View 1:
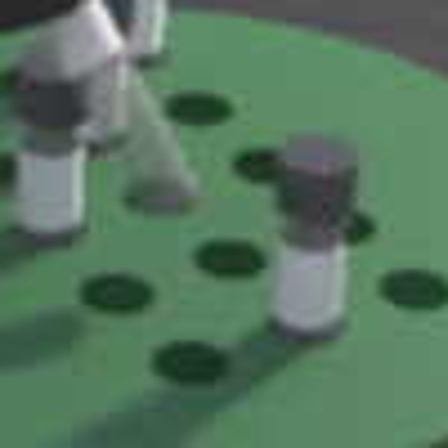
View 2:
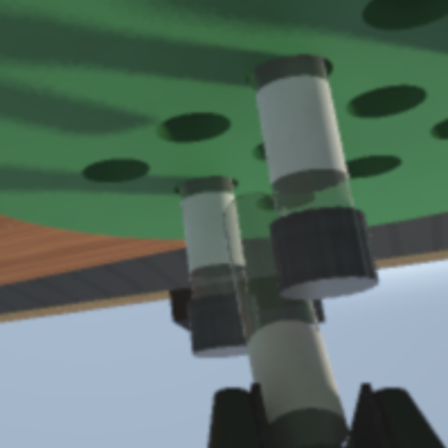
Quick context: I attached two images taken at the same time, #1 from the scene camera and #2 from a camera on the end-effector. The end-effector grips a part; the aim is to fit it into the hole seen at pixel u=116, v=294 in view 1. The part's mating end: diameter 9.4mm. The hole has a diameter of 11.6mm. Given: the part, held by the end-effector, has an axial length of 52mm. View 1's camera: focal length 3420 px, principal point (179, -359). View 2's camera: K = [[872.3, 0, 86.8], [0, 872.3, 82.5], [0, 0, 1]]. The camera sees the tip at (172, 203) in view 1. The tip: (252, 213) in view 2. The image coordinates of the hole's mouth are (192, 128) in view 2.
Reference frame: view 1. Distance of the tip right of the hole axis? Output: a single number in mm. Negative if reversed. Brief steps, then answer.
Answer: Tip at (172, 203), hole at (116, 294)
Gap along the axis ≈ 12.5 mm
Pushed straight in, it lands at (168, 275)
Its miss has a component of 50.9 px right
Scale that way ≈ 6.76 px/mm
Offset = 50.9 / 6.76 = 7.5 mm
Answer: 7.5
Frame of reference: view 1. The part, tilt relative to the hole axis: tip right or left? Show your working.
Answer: Tip at (172, 203)
30 mm back along its center line: (78, 30)
If it were straight, that would be at (183, 23)
The difference has a component of 104.7 px left
At about 6.9 px/mm, that's 104.7 / 6.9 = 15.2 mm
Its back end leans asin(15.2 / 30) = 30° that way, so its tip points right
Answer: right
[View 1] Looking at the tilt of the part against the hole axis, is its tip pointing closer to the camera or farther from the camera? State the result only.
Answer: closer
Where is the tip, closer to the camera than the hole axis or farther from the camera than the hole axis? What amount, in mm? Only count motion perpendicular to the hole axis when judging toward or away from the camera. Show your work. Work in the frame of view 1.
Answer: View 1: tip at (172, 203), hole at (116, 294)
View 2: tip at (252, 213), hole at (192, 128)
Let g be the gap along the axis, d the offset away from view 1's camera, and s the offset to the right in view 1
s ≈ 7.5 mm
In view 1 it looks 13.5 mm out along the axis: 0.84 g + 0.54 d = 13.5
In view 2 it looks 7.2 mm across the axis (right is positive): 0.97 d + 0.23 s = 7.2
Solving: g = 12.4 mm, d = 5.6 mm
Answer: 5.6 mm farther
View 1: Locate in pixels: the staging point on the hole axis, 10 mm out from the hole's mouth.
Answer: (119, 235)
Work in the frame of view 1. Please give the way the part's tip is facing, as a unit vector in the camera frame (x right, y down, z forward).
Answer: [0.46, 0.87, 0.18]
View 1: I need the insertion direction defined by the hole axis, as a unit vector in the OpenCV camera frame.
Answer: [-0.05, 0.93, 0.37]
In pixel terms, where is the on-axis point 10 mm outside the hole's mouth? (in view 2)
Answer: (201, 191)
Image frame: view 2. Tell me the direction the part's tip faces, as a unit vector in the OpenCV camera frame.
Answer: [0.00, -0.53, 0.85]
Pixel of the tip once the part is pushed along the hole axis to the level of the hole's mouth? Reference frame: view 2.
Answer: (241, 137)
